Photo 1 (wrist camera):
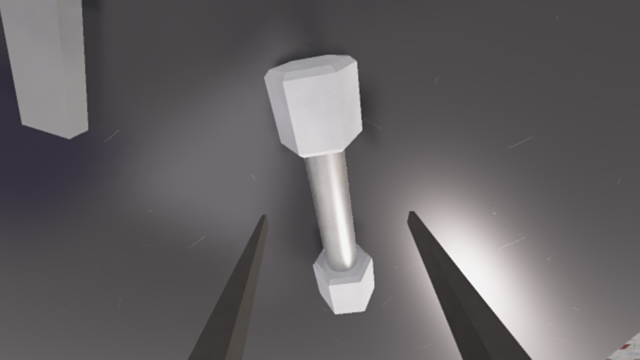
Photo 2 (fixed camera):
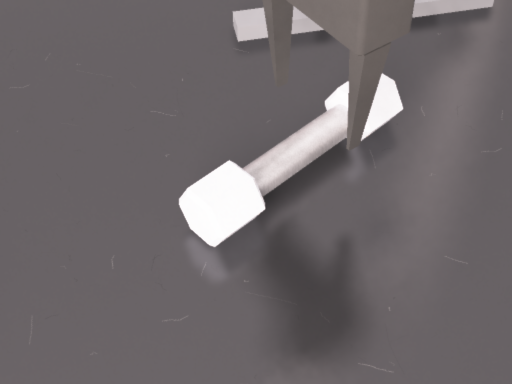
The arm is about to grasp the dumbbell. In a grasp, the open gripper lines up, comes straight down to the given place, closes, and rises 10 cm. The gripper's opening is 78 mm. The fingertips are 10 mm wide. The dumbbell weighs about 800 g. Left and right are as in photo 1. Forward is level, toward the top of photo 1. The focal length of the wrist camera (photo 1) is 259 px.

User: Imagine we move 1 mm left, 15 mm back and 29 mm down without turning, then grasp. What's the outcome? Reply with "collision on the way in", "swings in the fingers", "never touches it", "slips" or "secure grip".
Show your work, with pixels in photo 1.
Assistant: Open fingertips: [275, 209] and [390, 206]
Their height above the table: 19 mm
Way in: clear.
The fingers overlap it by 13 mm from their tips.
Width at the pads: 25 mm
Once gripped, the pads press on it about 10° from head-on.
Weight: about 800 g
Center of mass: [333, 209], 0 mm horizontally from the middle of where it's gripped
The pads can hold that.
Answer: secure grip
